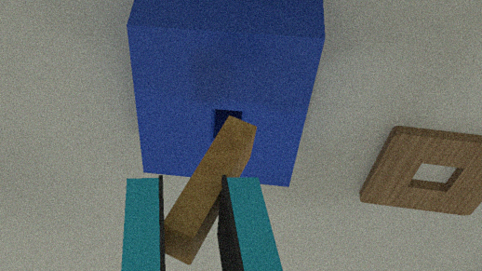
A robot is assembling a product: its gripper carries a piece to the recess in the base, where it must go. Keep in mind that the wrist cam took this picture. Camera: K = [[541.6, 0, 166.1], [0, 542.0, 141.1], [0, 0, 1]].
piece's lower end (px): (240, 135)
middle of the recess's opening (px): (227, 127)
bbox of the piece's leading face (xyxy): [227, 116, 255, 153]
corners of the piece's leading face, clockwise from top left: (232, 116), (255, 125), (249, 153), (227, 144)
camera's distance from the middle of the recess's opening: 20.2 cm
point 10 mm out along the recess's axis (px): (225, 147)
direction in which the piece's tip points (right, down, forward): [0.48, -0.69, 0.55]

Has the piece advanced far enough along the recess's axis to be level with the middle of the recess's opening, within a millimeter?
no
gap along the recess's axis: 21.5 mm
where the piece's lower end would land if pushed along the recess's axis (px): (244, 87)
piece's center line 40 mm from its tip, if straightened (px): (231, 249)

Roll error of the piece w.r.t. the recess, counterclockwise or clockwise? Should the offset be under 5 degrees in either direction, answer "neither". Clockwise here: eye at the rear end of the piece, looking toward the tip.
neither

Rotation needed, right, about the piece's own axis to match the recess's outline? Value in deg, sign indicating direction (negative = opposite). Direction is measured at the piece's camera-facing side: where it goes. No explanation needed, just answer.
-3

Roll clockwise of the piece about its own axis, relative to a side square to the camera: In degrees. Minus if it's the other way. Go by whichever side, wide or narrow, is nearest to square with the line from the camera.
-12

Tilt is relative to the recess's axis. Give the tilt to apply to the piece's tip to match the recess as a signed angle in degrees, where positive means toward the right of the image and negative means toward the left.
-20°

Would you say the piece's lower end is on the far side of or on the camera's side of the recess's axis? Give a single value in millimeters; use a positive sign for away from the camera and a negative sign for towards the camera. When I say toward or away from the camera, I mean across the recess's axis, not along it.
-21.1
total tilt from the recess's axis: 20 degrees
